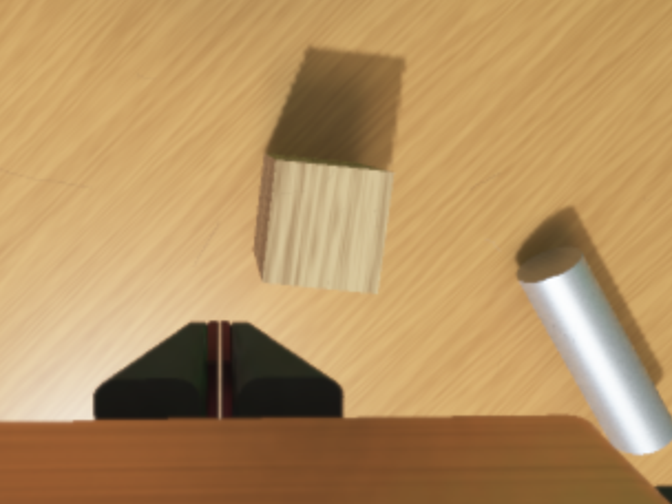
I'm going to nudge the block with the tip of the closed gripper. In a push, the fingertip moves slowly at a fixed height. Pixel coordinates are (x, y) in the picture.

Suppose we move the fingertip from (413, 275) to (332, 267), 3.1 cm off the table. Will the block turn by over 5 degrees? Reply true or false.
true
